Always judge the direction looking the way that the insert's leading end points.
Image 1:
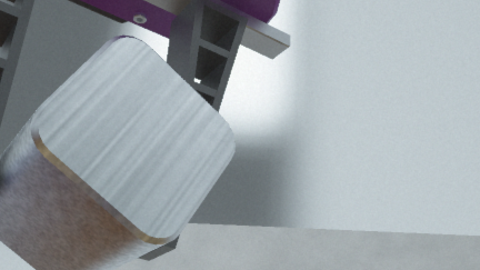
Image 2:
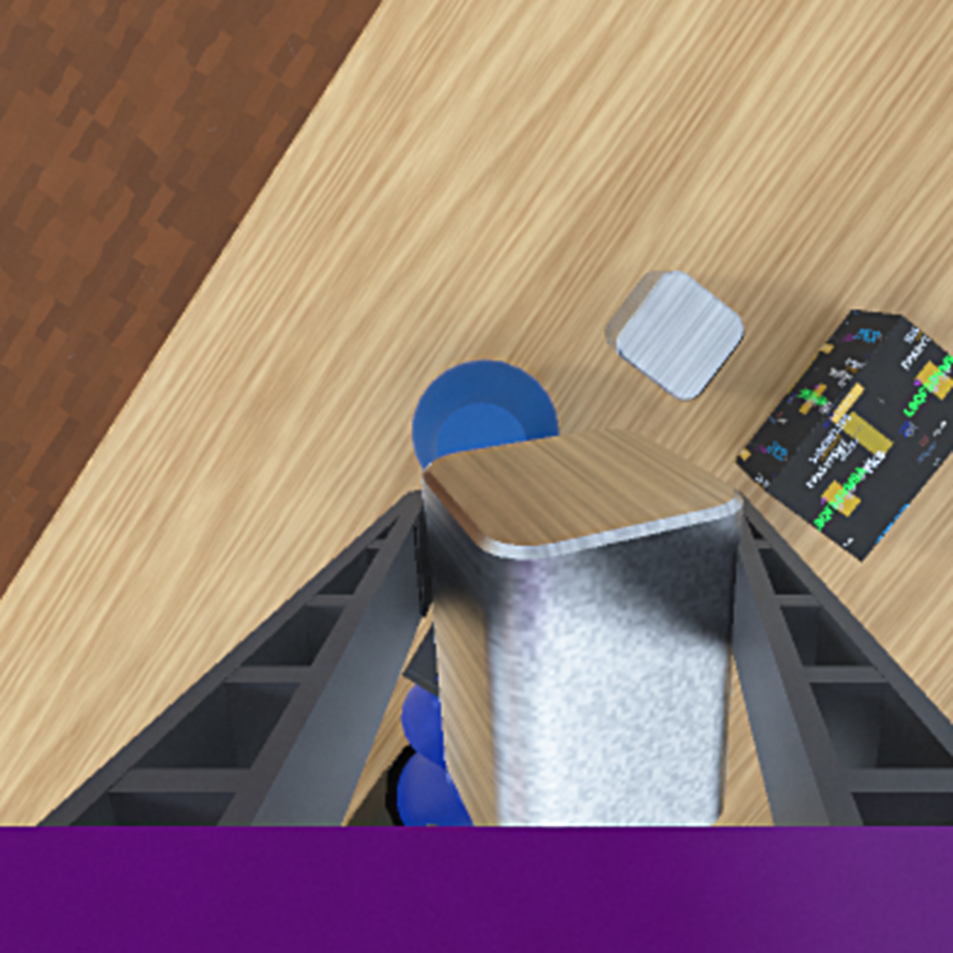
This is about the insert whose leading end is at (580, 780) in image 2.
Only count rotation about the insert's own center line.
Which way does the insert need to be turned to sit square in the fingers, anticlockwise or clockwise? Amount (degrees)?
27.3° clockwise

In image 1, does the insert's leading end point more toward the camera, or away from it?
toward

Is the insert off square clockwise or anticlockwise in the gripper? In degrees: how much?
27.3° anticlockwise
